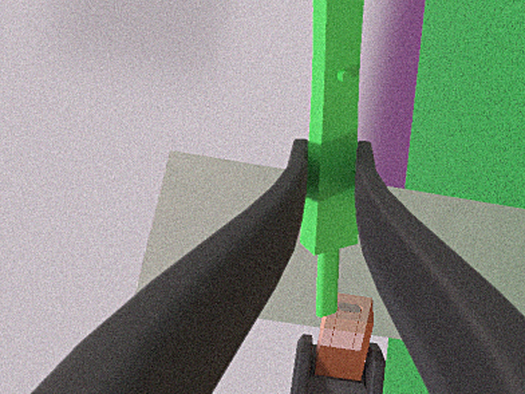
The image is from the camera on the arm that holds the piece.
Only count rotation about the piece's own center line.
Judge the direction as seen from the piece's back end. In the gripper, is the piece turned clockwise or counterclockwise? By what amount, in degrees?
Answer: counterclockwise, 32°
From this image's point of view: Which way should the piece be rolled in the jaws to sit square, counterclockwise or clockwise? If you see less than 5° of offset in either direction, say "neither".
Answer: clockwise
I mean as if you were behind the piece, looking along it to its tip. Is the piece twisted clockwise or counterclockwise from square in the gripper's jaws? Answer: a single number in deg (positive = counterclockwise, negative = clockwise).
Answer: 32
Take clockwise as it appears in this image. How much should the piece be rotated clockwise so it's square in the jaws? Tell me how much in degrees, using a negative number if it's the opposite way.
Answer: 32
